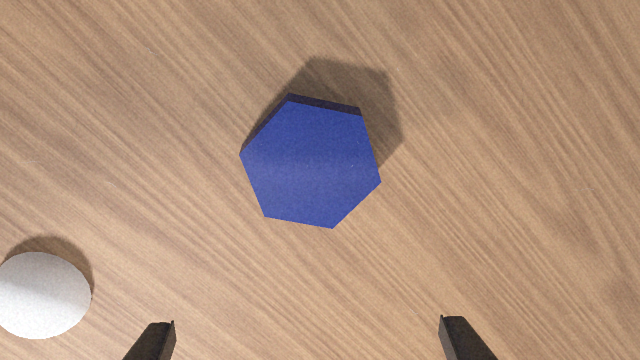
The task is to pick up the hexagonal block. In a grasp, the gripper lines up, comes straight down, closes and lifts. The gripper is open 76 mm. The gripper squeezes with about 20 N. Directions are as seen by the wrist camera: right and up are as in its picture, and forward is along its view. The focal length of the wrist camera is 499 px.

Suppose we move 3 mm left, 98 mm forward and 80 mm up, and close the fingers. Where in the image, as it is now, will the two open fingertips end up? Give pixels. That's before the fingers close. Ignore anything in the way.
(228, 103) and (384, 101)

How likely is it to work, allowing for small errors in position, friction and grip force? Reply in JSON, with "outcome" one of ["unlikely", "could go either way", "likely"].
{"outcome": "could go either way"}
